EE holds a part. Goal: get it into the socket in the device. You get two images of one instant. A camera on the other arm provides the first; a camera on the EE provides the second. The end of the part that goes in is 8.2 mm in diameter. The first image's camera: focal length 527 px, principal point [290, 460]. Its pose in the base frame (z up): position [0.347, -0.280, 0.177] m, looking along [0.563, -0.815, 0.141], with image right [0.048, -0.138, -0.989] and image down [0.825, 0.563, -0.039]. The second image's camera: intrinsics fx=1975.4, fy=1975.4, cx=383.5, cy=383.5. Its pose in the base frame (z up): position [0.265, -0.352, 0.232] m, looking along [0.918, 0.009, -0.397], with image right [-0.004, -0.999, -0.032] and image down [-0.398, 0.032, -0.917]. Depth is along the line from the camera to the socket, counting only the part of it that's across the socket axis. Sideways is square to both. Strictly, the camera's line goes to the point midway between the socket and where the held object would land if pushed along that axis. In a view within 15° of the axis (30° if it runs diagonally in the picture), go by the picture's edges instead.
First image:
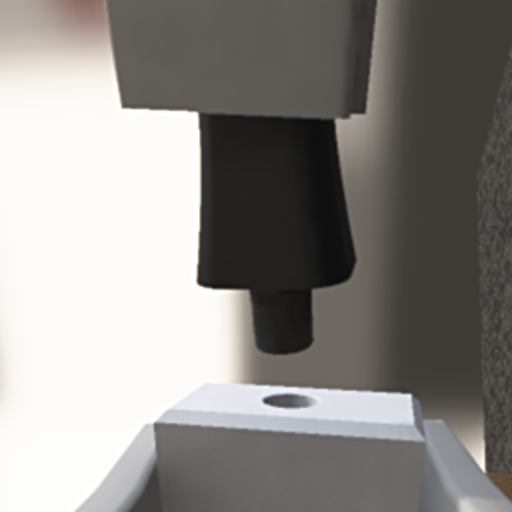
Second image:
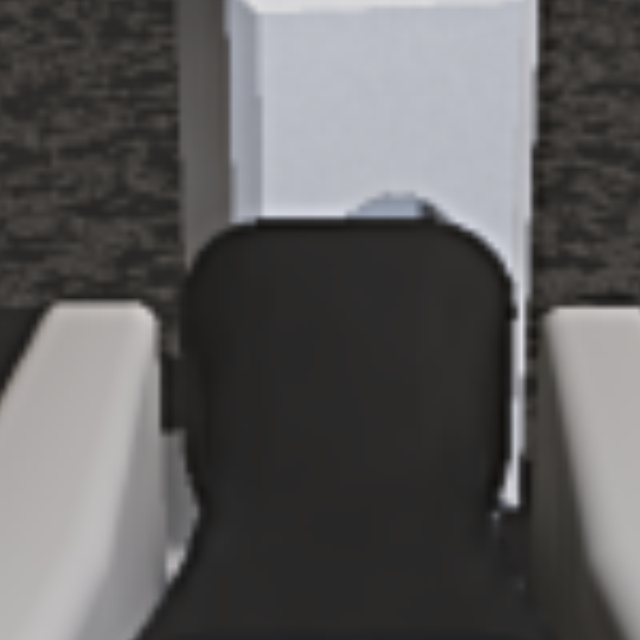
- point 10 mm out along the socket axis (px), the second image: [430, 319]
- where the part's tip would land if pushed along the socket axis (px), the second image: [318, 264]
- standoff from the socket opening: 9.3 mm
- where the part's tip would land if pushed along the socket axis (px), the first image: [283, 409]
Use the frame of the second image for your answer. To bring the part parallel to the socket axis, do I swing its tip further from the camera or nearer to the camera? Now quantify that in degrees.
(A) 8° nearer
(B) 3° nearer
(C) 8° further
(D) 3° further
A
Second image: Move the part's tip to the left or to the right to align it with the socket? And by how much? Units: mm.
4.2 mm right
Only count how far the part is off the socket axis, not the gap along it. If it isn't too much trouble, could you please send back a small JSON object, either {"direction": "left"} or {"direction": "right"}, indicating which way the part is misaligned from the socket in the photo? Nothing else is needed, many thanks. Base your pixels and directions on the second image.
{"direction": "left"}
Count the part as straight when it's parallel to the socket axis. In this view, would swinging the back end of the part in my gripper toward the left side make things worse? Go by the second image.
Yes
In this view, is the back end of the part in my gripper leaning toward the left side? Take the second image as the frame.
Yes
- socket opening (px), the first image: [290, 400]
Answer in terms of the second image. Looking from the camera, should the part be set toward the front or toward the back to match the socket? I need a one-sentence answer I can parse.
It should be set toward the back.
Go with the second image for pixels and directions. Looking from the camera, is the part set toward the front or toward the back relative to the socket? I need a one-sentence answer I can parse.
It is set toward the front.
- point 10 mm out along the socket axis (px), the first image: [291, 334]
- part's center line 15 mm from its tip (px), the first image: [276, 227]
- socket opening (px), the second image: [392, 260]
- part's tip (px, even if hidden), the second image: [348, 319]
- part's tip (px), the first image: [284, 344]
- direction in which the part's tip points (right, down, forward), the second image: [-0.02, -0.38, 0.92]
